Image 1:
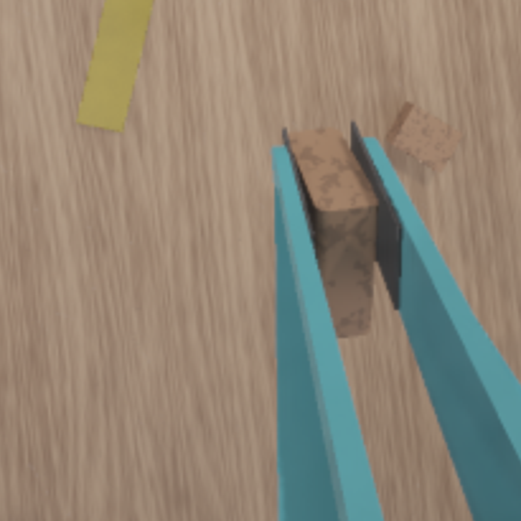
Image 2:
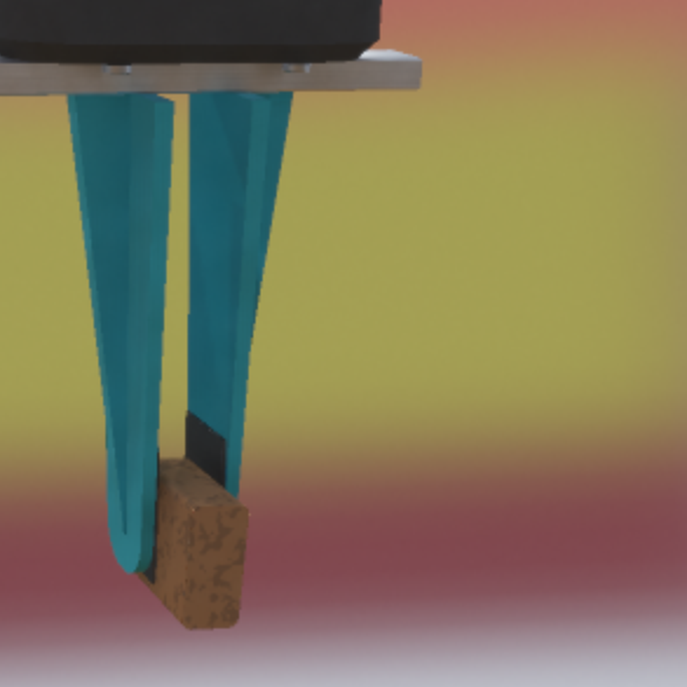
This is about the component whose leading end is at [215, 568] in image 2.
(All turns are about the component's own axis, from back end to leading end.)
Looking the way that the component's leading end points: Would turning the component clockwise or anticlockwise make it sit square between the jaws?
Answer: Clockwise
